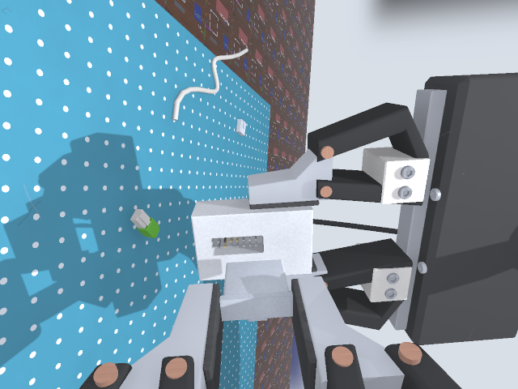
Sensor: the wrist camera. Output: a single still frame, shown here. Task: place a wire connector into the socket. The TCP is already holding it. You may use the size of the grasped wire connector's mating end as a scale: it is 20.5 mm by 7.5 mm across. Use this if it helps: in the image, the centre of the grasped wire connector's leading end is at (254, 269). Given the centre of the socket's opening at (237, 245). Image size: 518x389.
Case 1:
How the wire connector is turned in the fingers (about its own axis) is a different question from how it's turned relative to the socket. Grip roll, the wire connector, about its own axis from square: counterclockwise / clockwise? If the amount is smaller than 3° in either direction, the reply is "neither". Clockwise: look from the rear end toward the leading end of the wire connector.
neither

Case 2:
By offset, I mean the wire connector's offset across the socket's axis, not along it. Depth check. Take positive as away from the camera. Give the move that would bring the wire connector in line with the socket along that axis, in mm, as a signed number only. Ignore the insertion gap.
-3.4

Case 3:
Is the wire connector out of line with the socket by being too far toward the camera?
No

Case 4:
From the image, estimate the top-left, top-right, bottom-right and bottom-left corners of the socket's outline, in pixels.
(210, 238), (263, 235), (263, 252), (211, 255)

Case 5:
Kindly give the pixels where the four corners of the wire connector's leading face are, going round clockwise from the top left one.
(226, 262), (282, 258), (282, 276), (227, 279)

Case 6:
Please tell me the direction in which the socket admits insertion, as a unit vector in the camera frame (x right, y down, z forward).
[-0.05, -0.36, 0.93]

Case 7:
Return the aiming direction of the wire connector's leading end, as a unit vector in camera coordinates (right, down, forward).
[-0.05, -0.36, 0.93]

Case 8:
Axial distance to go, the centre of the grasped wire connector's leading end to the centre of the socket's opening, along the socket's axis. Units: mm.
11.3 mm

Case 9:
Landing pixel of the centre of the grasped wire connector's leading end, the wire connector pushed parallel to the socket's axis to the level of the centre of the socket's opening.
(253, 252)

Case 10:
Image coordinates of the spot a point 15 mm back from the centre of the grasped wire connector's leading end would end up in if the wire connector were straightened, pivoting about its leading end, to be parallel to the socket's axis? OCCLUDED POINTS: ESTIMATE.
(256, 296)
